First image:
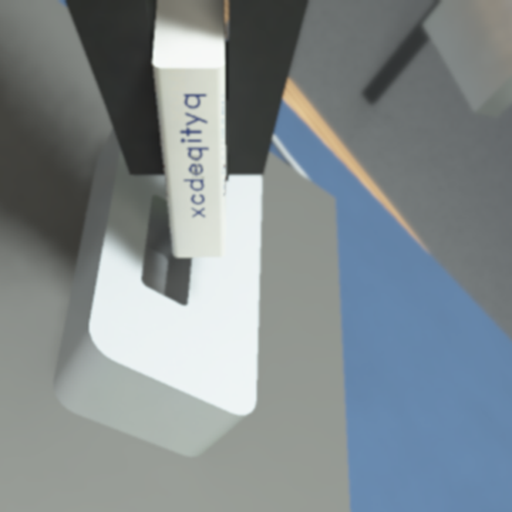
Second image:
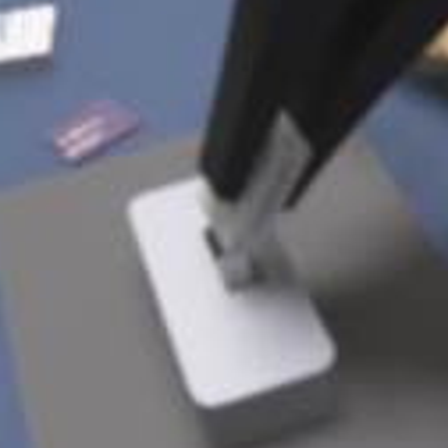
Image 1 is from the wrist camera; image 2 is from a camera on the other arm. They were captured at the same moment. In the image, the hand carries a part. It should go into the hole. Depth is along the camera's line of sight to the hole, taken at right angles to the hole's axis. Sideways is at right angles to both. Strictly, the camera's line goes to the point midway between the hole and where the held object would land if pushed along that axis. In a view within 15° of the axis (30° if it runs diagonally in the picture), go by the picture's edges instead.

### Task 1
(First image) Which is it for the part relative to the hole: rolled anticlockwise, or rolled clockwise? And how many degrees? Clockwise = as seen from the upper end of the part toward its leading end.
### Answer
Anticlockwise, 3°
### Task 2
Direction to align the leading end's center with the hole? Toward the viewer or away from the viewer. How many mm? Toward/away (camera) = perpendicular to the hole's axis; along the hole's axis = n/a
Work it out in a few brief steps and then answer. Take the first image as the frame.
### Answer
The first image: leading end at (200, 206), hole at (169, 249)
The second image: leading end at (225, 225), hole at (232, 255)
Let g be the gap along the axis, d the offset away from the first image's camera, and s the offset to the right in the first image
s ≈ 0.2 mm
In the first image it looks 10.2 mm out along the axis: 0.8 g + 0.59 d = 10.2
In the second image it looks 8.6 mm out along the axis: 0.7 g - 0.7 d + 0.13 s = 8.6
Solving: g = 12.5 mm, d = 0.3 mm
=> Toward, 0.3 mm
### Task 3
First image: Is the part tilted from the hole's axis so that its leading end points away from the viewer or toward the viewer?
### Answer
Away
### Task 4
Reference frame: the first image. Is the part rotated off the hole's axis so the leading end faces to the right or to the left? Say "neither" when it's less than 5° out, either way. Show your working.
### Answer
Leading end at (200, 206)
30 mm back along its center line: (192, 43)
If it were straight, that would be at (292, 73)
The difference has a component of 101.8 px to the left
At about 6.74 px/mm, that's 101.8 / 6.74 = 15.1 mm
Its upper end leans asin(15.1 / 30) = 30° that way, so its leading end points to the right
=> Right
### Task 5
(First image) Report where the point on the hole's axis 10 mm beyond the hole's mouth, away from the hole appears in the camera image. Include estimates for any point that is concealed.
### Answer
(192, 215)
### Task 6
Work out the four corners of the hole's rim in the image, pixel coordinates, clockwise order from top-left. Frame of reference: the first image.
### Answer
(152, 192), (196, 218), (187, 308), (140, 283)
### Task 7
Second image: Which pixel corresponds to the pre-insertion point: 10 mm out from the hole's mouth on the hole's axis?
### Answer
(227, 230)
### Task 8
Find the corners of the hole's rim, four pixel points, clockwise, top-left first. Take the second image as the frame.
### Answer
(200, 228), (237, 217), (266, 282), (227, 295)
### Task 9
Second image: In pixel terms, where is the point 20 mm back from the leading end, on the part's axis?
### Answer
(254, 166)
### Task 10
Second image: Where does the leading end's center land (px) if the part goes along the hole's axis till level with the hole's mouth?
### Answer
(231, 255)
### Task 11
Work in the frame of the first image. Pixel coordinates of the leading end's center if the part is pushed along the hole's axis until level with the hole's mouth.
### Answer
(171, 249)
